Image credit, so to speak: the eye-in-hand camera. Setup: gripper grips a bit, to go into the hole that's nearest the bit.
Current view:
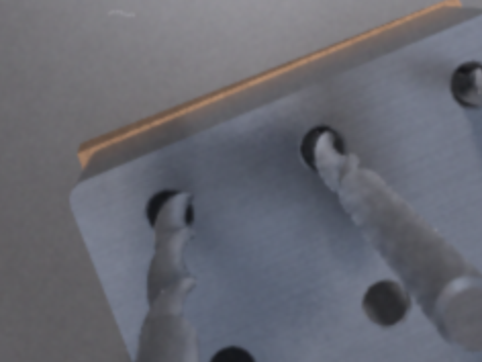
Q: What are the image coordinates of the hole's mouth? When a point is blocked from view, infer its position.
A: [169, 214]
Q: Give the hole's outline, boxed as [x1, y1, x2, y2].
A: [146, 191, 191, 237]
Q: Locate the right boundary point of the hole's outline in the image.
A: [191, 214]
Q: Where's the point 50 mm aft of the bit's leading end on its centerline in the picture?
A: [168, 342]
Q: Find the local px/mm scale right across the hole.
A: 5.1
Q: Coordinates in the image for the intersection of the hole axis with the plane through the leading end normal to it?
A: [169, 216]
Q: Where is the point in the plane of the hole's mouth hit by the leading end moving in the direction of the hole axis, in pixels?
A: [176, 201]
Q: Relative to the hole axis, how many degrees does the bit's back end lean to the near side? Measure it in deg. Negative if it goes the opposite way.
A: -1
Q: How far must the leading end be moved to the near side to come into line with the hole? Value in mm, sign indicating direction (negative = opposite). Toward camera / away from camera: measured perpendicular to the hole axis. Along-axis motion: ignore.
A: -2.5
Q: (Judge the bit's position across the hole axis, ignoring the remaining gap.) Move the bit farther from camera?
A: Yes
